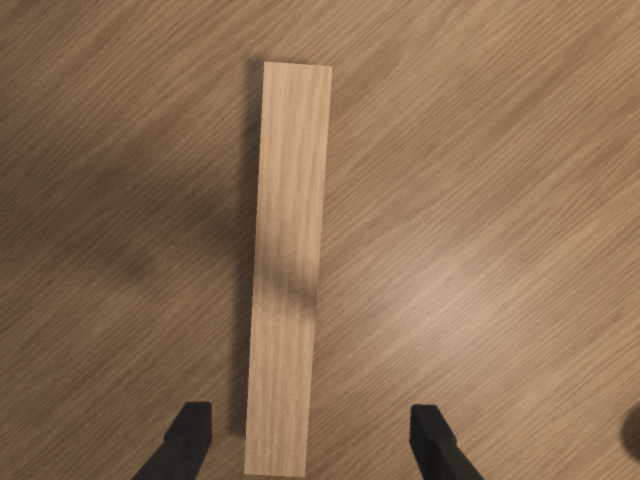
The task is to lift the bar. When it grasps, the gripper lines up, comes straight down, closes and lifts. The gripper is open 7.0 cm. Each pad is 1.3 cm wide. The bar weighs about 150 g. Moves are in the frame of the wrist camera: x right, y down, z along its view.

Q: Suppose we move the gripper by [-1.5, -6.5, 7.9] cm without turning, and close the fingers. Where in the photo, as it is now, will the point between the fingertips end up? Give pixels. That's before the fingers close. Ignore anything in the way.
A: [288, 239]

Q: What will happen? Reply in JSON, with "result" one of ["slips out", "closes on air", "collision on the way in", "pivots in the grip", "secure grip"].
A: {"result": "secure grip"}
